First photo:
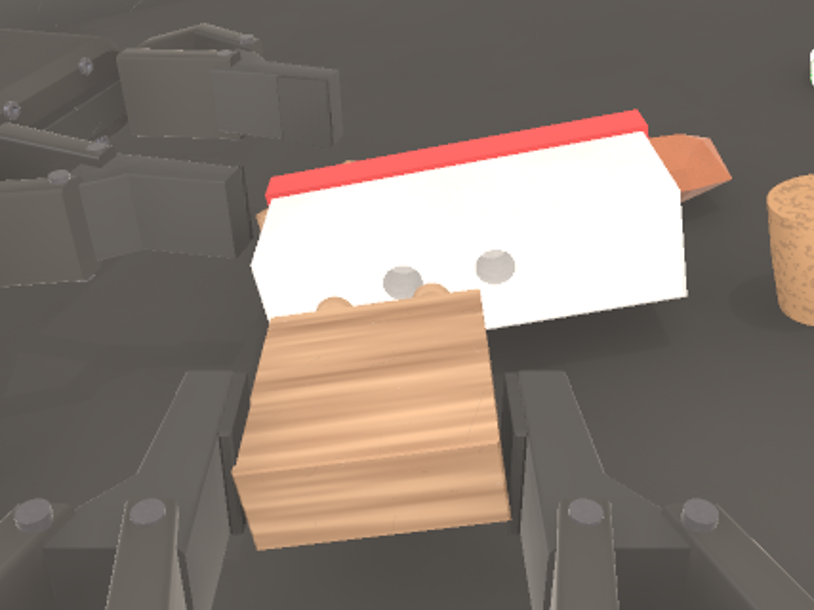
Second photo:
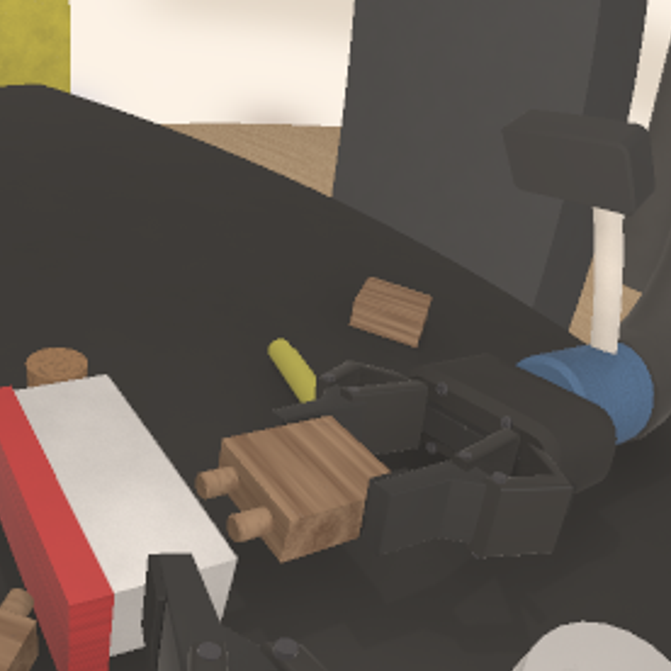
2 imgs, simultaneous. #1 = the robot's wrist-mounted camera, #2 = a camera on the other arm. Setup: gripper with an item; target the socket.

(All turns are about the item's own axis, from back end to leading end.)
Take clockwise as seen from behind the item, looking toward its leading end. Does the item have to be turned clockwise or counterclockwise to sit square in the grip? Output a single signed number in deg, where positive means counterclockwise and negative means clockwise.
-9

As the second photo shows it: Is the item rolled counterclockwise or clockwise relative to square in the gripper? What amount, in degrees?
clockwise, 9°

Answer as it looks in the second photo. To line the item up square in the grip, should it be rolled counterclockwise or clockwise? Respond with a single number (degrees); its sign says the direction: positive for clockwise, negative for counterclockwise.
-9
